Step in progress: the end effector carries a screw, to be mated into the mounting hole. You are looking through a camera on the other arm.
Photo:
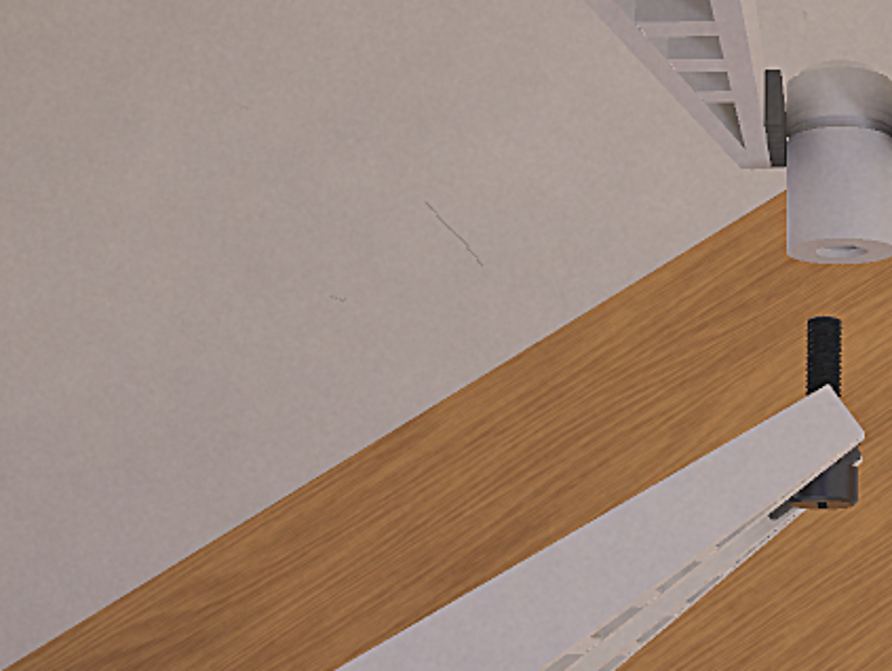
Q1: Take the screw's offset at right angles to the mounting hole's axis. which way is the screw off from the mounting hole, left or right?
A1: left

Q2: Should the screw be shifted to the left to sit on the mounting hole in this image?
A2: No

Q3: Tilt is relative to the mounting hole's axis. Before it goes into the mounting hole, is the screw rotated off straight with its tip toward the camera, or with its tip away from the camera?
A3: It's rotated with its tip away from the camera.

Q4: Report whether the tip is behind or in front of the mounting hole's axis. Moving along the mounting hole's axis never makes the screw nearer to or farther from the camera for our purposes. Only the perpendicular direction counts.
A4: Behind

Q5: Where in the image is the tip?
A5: (824, 320)

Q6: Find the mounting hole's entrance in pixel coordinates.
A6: (841, 251)

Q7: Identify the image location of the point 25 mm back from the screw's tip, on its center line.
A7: (822, 502)

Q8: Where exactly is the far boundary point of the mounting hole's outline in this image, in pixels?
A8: (841, 256)

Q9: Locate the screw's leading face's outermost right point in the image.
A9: (842, 321)

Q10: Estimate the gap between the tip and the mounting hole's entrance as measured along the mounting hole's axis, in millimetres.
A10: 9 mm

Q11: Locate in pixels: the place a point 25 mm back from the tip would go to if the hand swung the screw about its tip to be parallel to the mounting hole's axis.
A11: (826, 504)

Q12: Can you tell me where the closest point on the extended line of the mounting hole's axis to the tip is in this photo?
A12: (842, 317)

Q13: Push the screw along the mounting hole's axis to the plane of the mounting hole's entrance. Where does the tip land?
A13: (824, 256)
